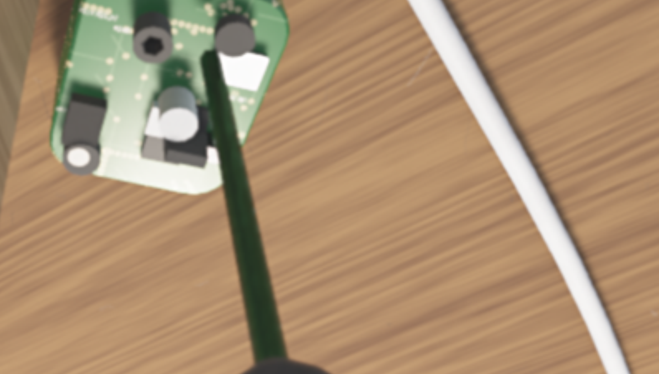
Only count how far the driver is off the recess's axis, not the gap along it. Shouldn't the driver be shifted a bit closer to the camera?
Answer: Yes

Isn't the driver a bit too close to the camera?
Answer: No

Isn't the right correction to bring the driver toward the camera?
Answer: Yes

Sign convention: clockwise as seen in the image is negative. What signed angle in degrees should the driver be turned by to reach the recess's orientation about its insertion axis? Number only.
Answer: -17

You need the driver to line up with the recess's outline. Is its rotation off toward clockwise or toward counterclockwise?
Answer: It's off toward counterclockwise.

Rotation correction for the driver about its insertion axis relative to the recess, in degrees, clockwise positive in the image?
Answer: +17

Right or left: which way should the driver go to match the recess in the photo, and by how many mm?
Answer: Left, 9 mm

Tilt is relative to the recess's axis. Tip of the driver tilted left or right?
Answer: Left

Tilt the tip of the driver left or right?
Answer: Right
